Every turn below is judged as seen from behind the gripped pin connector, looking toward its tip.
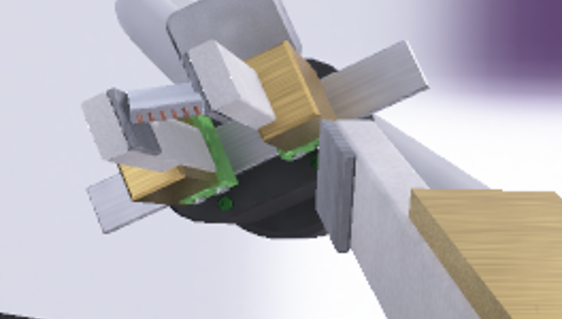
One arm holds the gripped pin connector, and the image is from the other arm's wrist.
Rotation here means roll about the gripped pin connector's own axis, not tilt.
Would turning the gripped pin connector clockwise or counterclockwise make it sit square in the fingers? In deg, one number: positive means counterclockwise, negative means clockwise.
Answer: -20
